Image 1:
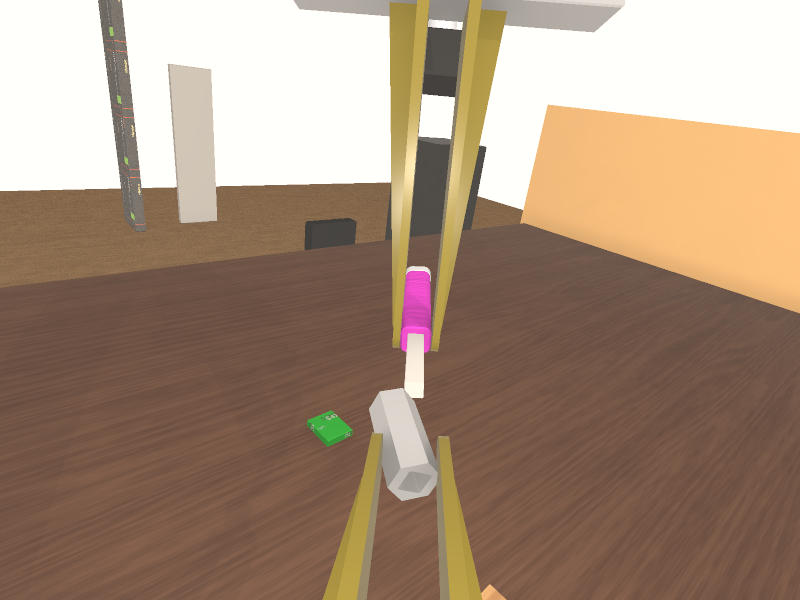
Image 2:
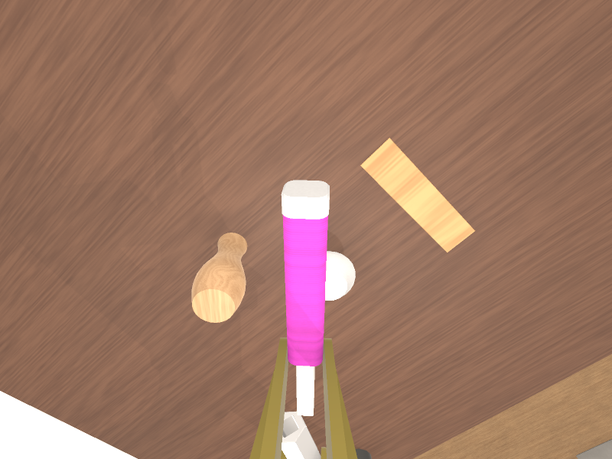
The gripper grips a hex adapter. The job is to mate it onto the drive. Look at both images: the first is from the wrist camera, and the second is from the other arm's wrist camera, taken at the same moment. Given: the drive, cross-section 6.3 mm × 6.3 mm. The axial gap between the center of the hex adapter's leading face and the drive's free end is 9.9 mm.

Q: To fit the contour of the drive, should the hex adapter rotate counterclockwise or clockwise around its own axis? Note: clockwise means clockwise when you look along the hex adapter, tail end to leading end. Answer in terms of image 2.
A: Counterclockwise
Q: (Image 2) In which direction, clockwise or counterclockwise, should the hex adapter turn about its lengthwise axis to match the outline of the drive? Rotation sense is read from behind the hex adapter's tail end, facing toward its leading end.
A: Counterclockwise
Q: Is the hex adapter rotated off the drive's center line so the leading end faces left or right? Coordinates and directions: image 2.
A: Left
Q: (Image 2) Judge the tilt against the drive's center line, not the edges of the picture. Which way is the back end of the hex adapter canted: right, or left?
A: It's canted right.
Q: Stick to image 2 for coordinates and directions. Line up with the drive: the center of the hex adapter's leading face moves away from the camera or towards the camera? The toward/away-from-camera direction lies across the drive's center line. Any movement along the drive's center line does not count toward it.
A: Away
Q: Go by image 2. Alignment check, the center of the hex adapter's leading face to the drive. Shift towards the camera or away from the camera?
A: Away
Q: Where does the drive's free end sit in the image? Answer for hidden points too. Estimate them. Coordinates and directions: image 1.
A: (413, 390)
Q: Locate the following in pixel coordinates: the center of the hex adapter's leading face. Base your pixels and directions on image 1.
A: (391, 404)
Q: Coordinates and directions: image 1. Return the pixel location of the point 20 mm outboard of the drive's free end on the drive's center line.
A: (412, 433)
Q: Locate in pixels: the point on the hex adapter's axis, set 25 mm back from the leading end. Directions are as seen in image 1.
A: (411, 469)
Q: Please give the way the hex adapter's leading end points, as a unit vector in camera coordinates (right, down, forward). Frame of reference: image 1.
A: [-0.22, -0.48, 0.85]
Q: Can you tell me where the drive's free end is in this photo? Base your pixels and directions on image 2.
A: (305, 407)
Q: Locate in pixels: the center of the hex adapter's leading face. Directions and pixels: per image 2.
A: (288, 426)
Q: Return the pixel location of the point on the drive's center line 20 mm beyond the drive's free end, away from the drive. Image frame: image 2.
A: (305, 437)
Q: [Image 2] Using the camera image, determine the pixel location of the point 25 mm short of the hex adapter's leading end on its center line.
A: (305, 457)
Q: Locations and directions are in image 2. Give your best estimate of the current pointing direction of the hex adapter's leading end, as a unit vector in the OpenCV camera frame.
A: [-0.27, -0.82, -0.50]
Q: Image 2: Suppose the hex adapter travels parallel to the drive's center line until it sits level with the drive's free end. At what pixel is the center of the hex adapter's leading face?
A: (288, 411)
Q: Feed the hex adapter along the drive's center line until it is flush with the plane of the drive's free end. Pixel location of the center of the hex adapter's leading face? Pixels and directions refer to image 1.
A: (393, 384)
